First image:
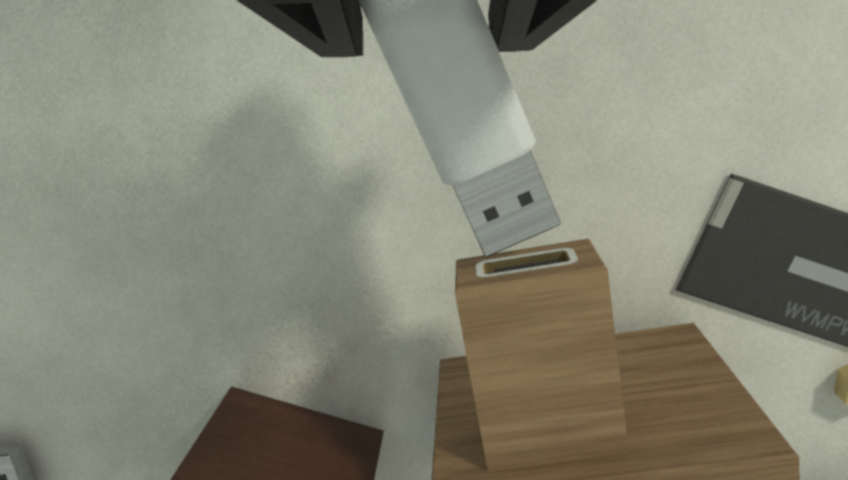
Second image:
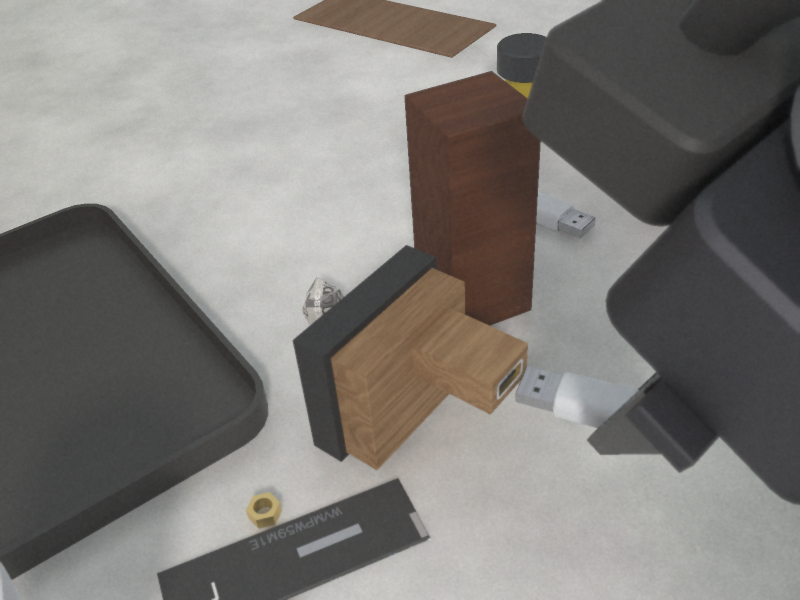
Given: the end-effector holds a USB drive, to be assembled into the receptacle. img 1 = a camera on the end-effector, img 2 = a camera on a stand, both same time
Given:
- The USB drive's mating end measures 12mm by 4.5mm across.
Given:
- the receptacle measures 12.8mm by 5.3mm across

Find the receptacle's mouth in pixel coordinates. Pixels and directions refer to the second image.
(509, 379)

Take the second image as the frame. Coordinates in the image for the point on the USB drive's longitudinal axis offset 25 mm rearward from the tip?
(601, 404)

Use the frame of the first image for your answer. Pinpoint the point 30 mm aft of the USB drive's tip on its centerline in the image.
(436, 44)

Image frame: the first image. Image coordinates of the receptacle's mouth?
(525, 262)

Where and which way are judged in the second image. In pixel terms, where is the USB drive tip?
(521, 383)

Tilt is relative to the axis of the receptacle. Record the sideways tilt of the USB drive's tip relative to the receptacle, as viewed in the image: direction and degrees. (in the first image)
Right, 14°

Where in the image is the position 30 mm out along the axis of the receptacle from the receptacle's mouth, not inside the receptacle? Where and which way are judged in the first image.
(494, 57)

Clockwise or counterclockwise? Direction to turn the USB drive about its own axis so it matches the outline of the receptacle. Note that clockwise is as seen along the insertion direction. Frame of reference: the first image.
Clockwise

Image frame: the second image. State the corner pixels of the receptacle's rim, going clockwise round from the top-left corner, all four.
(520, 361), (520, 372), (498, 397), (499, 385)

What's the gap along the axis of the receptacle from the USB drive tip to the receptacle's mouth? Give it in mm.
4.1 mm

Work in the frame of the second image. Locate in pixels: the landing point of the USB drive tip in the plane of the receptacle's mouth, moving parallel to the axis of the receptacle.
(510, 378)

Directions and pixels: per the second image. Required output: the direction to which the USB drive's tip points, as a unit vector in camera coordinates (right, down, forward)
[-0.91, -0.22, 0.34]

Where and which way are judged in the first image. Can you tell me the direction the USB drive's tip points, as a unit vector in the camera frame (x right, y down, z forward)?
[0.42, 0.87, 0.25]

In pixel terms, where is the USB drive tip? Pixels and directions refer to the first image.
(521, 237)

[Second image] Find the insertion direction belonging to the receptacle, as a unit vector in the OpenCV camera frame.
[-0.79, -0.36, 0.50]

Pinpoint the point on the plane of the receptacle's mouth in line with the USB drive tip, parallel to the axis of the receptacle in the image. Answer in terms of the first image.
(525, 263)

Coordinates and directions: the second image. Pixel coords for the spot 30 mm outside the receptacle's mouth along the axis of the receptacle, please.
(596, 420)

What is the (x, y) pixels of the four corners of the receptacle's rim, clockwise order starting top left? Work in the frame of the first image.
(482, 263), (565, 250), (571, 261), (483, 275)

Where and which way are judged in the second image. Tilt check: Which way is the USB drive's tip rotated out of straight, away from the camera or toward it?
The tip is rotated 9° toward the camera.

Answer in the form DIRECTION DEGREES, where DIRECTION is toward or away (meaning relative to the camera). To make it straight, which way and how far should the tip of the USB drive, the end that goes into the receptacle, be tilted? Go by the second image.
away 9
